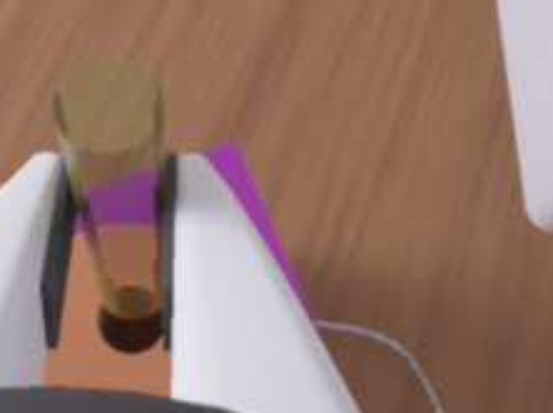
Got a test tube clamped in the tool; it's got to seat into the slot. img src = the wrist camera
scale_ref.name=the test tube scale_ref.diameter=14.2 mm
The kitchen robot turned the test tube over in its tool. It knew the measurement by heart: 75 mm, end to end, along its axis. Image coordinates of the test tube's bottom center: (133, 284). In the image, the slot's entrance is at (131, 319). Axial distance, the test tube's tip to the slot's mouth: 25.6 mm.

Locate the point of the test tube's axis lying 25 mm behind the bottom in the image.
(127, 240)
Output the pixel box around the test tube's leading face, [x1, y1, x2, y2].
[101, 253, 166, 317]
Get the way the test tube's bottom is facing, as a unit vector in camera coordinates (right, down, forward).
[0.01, 0.49, 0.87]
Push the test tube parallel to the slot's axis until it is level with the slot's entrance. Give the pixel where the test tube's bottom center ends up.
(132, 318)
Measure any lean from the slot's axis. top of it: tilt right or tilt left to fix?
right
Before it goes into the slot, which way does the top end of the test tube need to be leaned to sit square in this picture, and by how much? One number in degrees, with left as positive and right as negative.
-3°
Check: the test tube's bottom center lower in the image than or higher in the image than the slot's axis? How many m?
0.000 m
